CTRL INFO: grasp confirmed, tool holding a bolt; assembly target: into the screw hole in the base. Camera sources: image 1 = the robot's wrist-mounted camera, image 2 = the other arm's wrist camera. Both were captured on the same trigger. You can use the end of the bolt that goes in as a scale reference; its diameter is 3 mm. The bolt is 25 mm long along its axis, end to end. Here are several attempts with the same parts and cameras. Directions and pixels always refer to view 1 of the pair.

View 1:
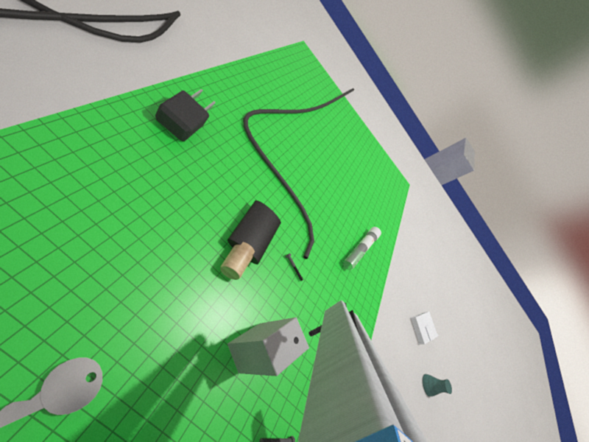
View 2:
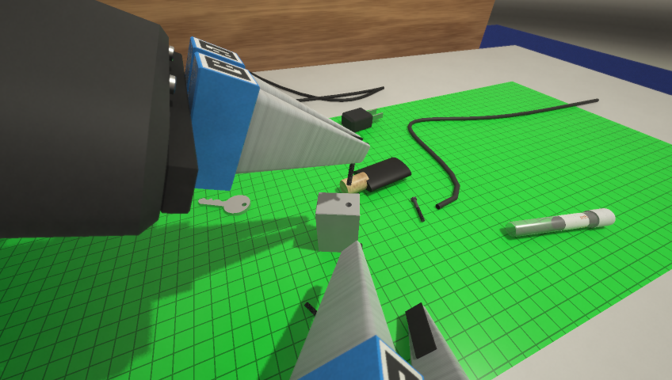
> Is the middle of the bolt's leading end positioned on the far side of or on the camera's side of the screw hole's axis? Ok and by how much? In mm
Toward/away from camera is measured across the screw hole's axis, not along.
1 mm to the camera's side
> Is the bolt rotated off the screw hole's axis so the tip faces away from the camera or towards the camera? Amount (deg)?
1° towards
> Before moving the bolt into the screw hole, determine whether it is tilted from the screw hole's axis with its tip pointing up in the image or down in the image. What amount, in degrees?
14° down
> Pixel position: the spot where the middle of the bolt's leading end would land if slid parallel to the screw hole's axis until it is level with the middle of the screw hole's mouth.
(293, 335)

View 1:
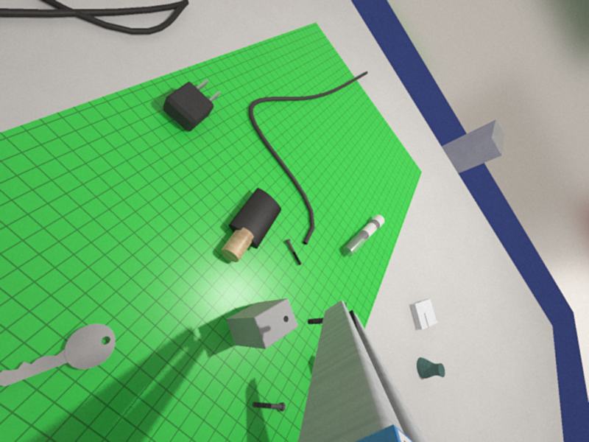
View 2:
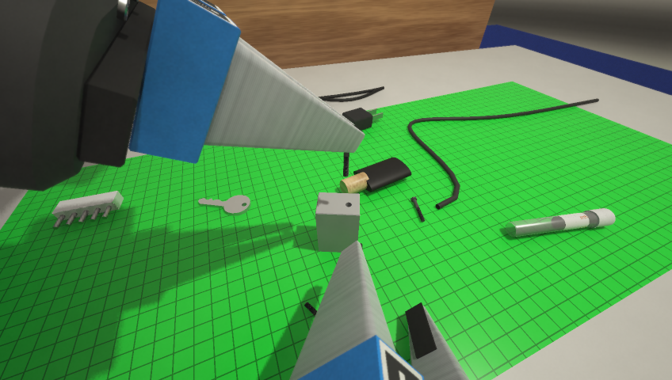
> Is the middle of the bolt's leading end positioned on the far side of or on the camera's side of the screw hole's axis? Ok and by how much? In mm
1 mm to the camera's side
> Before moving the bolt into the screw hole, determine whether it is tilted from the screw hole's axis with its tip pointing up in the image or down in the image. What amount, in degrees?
2° down
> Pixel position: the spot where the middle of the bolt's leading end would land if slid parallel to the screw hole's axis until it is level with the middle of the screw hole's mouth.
(284, 322)

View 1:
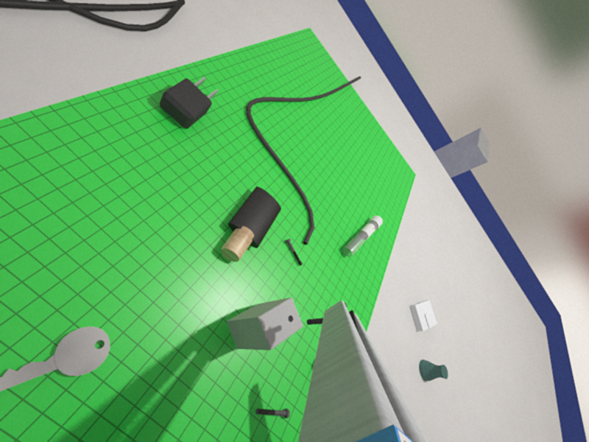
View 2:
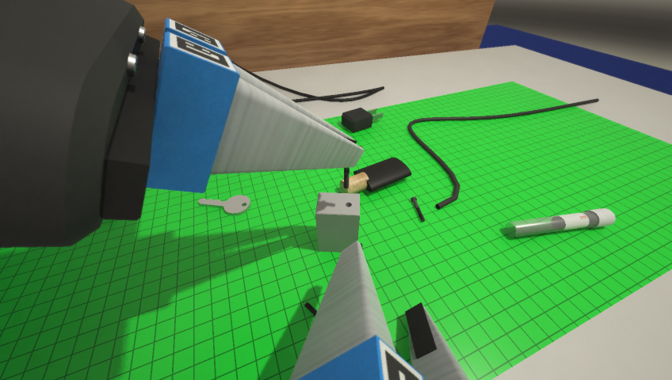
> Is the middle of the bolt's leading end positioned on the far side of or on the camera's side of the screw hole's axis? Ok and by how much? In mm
1 mm to the camera's side
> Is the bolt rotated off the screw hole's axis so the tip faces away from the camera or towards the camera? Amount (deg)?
0°
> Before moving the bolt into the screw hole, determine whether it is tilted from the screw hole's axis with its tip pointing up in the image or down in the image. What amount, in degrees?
0°
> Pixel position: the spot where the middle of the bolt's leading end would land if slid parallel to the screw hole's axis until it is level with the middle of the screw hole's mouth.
(290, 323)

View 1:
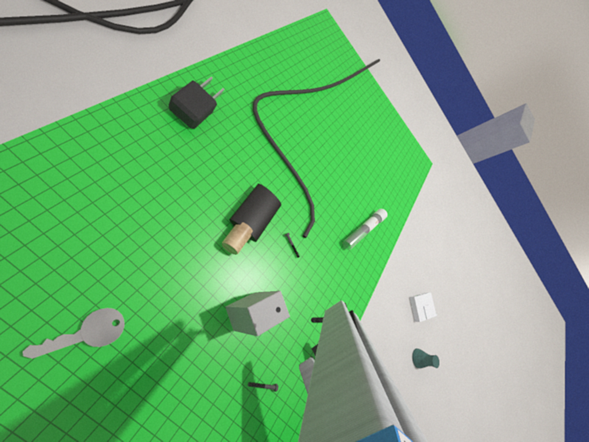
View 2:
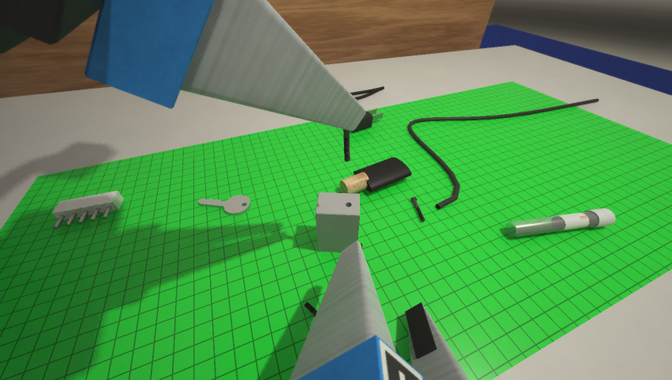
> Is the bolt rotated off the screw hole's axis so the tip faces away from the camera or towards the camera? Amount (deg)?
5° away
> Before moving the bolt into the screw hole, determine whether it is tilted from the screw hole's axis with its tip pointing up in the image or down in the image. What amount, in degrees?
3° down
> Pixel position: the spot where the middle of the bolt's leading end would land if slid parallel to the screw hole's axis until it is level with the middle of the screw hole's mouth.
(278, 317)
